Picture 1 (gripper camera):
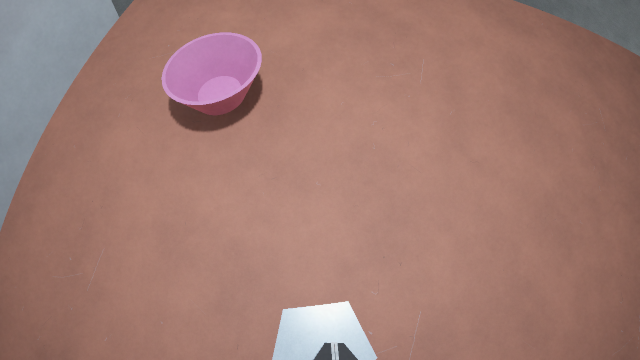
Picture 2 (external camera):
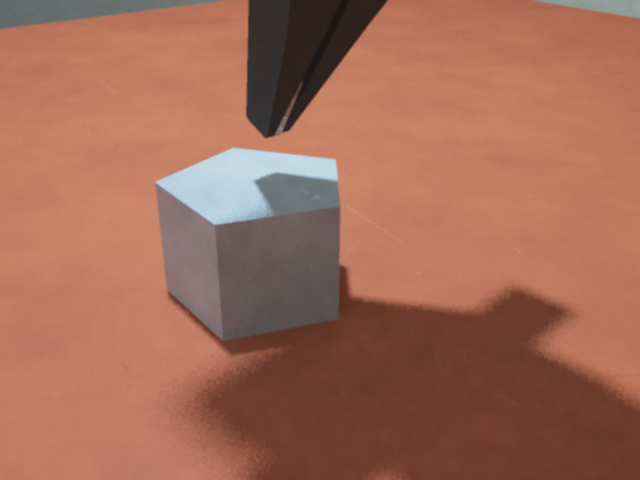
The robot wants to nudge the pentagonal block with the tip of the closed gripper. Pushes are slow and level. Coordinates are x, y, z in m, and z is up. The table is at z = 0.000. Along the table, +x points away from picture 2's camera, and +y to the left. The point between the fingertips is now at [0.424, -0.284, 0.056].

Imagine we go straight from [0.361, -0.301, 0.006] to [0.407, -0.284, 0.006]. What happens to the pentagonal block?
It slides along with almost no turn.
